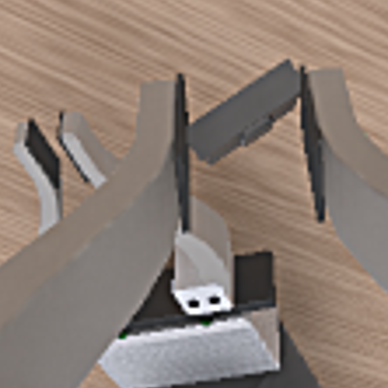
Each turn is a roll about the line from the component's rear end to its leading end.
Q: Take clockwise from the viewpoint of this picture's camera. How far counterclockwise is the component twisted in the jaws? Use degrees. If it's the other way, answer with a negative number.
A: 30
